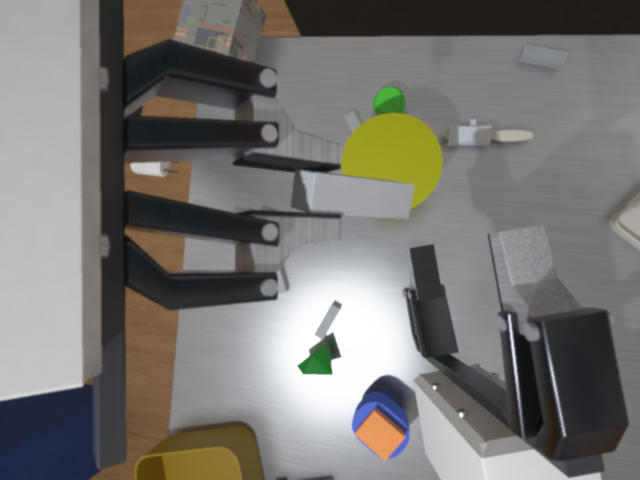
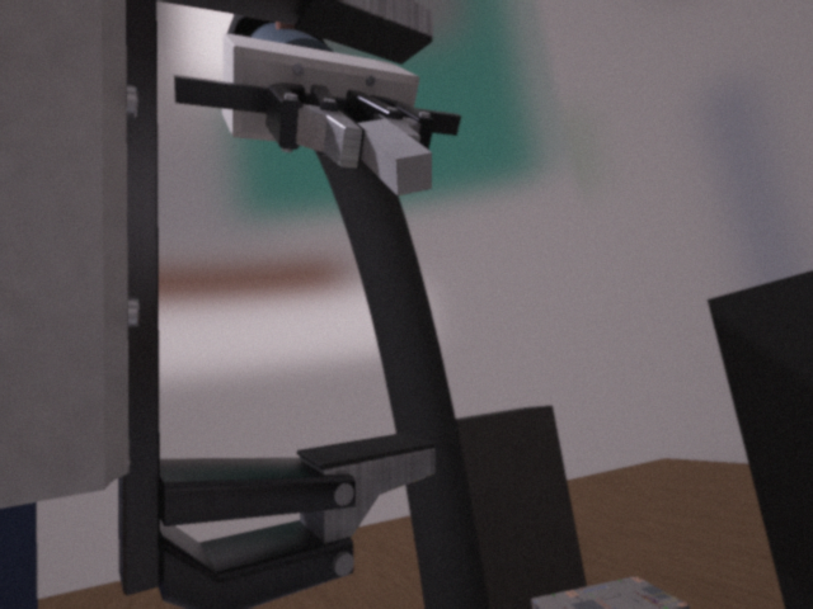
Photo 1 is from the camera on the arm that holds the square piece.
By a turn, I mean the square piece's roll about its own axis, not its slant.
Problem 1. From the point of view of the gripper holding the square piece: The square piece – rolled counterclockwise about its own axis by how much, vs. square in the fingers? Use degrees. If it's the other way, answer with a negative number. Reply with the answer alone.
-14
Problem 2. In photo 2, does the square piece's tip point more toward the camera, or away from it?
Toward
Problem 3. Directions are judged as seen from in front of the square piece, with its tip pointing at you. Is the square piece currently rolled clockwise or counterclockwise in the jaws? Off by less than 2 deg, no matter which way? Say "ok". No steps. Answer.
Counterclockwise
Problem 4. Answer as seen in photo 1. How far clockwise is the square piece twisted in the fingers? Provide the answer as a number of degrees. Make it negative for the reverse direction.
+14
